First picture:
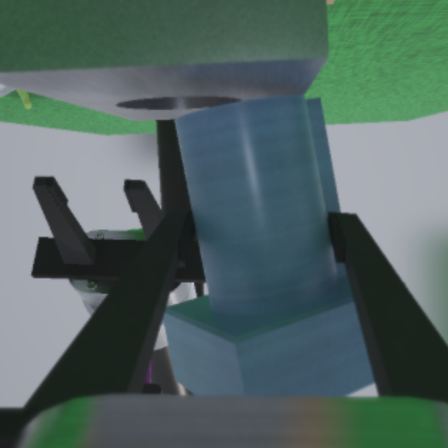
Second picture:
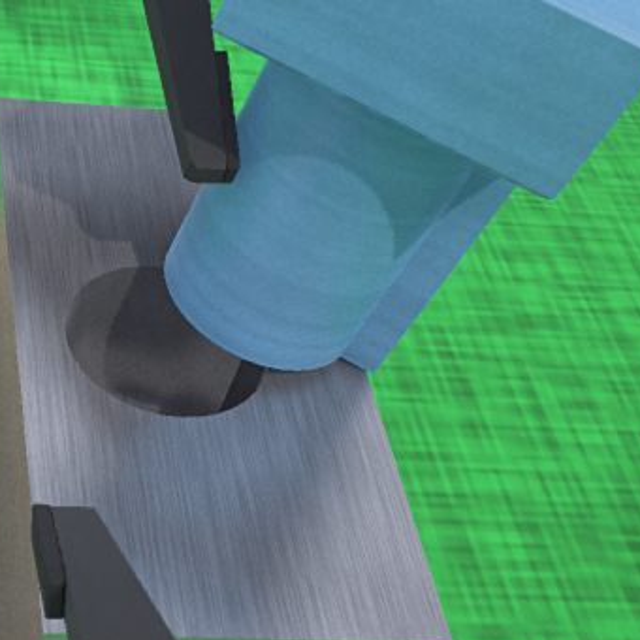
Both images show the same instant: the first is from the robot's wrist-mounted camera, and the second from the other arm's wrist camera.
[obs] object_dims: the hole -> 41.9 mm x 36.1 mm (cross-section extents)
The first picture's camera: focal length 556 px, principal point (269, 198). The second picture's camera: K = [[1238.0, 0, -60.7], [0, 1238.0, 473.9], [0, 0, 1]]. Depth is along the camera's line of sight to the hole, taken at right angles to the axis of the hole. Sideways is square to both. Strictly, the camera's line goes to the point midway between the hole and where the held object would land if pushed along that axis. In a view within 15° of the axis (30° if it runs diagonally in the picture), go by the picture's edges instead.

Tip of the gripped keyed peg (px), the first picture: (240, 109)
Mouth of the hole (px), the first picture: (180, 103)
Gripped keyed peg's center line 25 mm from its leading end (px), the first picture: (257, 199)
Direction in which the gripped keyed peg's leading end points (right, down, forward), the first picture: [-0.18, -0.98, -0.06]
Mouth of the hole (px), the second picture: (166, 338)
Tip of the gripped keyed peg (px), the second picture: (259, 295)
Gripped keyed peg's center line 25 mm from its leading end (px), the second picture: (325, 185)
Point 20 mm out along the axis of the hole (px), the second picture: (197, 252)
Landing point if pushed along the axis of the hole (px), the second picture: (253, 307)
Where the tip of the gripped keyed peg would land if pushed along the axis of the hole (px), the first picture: (239, 97)
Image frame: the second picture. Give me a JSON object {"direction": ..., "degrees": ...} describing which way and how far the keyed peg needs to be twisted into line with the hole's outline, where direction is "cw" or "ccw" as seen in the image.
{"direction": "ccw", "degrees": 29}
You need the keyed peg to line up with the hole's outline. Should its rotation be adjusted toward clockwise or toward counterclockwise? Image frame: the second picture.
It should be adjusted toward counterclockwise.
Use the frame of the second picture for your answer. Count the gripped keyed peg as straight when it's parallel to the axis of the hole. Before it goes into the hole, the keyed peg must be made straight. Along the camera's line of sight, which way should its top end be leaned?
Toward the camera
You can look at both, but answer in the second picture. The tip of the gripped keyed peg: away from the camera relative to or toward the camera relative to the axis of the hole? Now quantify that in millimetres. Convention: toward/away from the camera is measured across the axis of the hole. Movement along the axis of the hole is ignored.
15.1 mm away
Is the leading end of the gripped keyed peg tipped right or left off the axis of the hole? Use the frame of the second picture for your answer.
Left
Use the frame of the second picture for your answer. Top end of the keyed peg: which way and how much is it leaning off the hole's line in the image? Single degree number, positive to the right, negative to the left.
7°
